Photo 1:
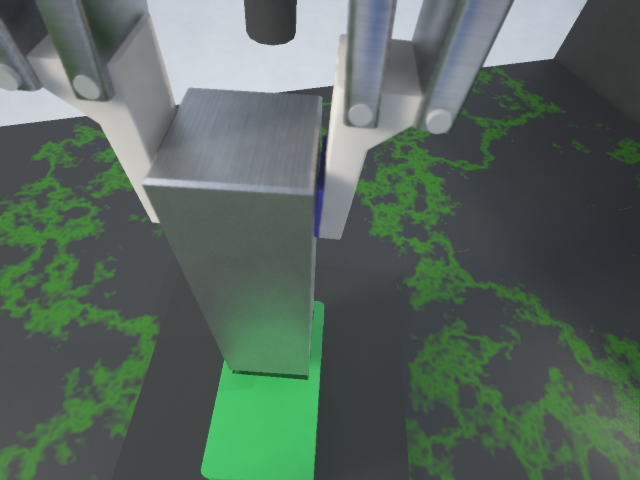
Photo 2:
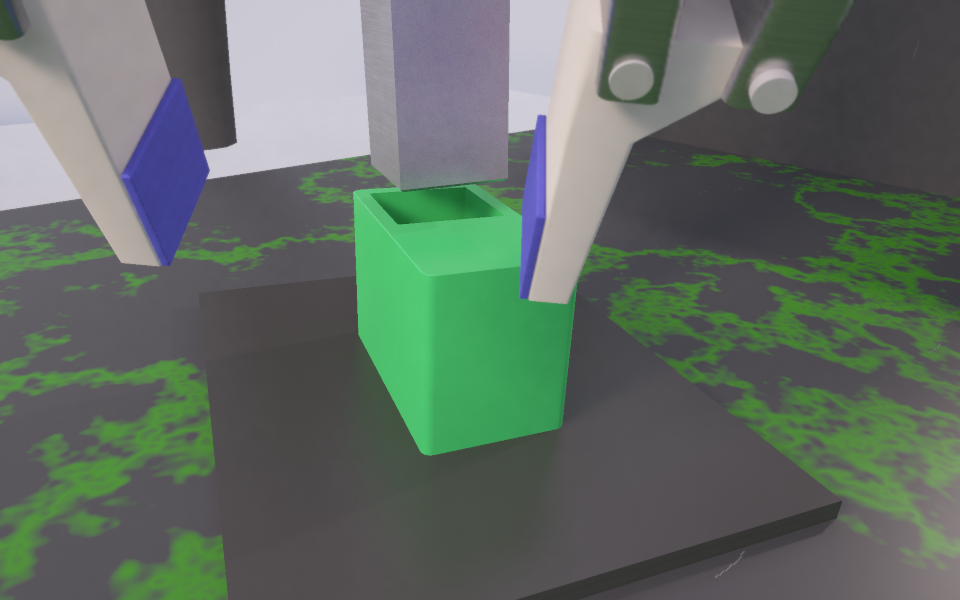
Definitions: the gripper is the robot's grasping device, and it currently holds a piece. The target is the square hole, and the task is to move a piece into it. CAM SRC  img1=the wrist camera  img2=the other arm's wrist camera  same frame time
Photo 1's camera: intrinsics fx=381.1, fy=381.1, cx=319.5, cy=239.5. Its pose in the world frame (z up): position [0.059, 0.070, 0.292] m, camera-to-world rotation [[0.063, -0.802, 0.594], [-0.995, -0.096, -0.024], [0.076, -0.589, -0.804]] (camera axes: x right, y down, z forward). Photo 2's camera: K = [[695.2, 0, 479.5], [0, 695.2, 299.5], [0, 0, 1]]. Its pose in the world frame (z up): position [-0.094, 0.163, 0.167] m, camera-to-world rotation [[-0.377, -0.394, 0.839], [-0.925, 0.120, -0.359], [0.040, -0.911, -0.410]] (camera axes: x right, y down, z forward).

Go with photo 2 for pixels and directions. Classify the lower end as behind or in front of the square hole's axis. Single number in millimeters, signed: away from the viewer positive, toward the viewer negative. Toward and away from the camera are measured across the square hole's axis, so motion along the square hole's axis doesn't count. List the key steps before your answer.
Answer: Photo 2: lower end at (437, 174), square hole at (434, 204)
Photo 1: lower end at (274, 336), square hole at (275, 340)
Let g be the gap along the axis, d the offset away from photo 2's camera, and s the offset to the right in photo 2
s ≈ 0.7 mm
In photo 2 it looks 10.5 mm out along the axis: 0.96 g + 0.28 d = 10.5
In photo 1 it looks 2.0 mm out along the axis: 0.37 g + 0.81 d - 0.45 s = 2.0
Solving: g = 11.7 mm, d = -2.5 mm
=> -2.5
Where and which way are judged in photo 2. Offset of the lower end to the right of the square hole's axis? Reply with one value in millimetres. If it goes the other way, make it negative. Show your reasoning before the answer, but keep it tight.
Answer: Lower end at (437, 174), square hole at (434, 204)
Gap along the axis ≈ 11.6 mm
Pushed straight in, it lands at (436, 206)
Its miss has a component of 1.8 px to the right
Scale that way ≈ 2.8 px/mm
Offset = 1.8 / 2.8 = 0.6 mm
=> 0.6
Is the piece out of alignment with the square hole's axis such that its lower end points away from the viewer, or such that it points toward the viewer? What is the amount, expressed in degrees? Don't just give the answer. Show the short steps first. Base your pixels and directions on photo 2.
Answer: If it were straight, the piece would be seen about 76° from end-on
It's seen about 76° from end-on
Its rear end leans 76 - 76 = 0°
=> 0°
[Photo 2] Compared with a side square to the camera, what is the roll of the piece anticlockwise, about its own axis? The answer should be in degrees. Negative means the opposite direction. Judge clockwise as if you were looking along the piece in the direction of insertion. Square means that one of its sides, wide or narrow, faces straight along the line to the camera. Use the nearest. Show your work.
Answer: Across its lower end, its midline runs from (388, 179) to (483, 169)
Square to the camera, that would run from (386, 175) to (487, 173)
So it's rolled about 19° anticlockwise
=> 19
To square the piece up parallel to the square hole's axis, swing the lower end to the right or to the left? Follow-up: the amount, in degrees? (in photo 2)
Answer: Left, 3°
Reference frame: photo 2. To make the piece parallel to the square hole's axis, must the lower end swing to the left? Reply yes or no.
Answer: Yes
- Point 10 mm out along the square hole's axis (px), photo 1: (275, 332)
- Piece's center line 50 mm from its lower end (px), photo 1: (266, 285)
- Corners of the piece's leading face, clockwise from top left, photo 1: (245, 302), (311, 306), (306, 373), (232, 368)
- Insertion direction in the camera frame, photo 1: [-0.08, 0.59, 0.80]
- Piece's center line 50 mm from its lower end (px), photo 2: (432, 20)
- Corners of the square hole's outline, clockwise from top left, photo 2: (369, 193), (465, 187), (505, 215), (397, 224)
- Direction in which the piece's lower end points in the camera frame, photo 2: [0.00, 0.91, 0.42]
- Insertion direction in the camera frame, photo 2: [-0.04, 0.91, 0.41]
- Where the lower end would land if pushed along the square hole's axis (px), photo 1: (274, 344)
